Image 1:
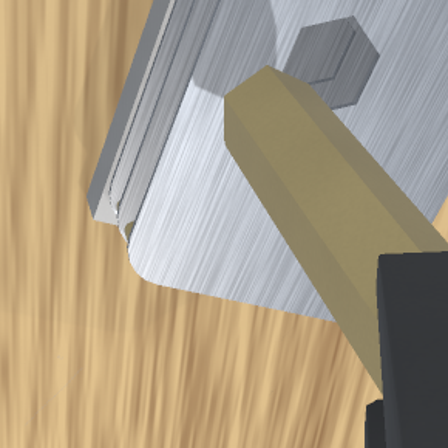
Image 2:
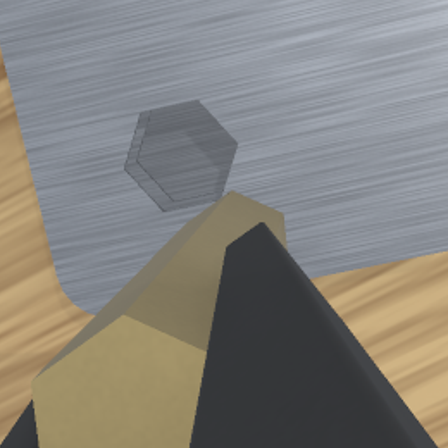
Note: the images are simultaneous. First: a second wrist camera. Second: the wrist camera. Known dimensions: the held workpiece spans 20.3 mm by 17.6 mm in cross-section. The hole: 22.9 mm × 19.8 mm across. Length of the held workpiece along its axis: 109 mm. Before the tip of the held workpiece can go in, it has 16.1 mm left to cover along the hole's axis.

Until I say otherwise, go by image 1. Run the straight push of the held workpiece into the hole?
Not yet. Roll the held workpiece 24° clockwise, as seen from its rear end. Move the held workpiece 18.9 mm to the right and 1.8 mm toward the top of the picture. Then push it straight in.
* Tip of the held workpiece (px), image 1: (266, 114)
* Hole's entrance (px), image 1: (329, 67)
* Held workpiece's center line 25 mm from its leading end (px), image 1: (309, 171)
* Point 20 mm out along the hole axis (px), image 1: (363, 104)
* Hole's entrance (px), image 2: (180, 156)
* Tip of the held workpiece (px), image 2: (237, 246)
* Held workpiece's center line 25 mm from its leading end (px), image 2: (225, 268)
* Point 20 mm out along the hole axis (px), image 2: (166, 167)
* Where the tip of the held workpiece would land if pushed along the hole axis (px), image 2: (243, 231)
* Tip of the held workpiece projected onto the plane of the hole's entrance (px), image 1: (244, 83)
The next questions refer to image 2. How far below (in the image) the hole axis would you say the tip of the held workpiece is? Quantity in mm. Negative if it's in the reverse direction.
14.5
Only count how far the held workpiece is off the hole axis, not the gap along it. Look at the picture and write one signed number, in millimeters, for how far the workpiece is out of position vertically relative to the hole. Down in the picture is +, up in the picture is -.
+14.5 mm
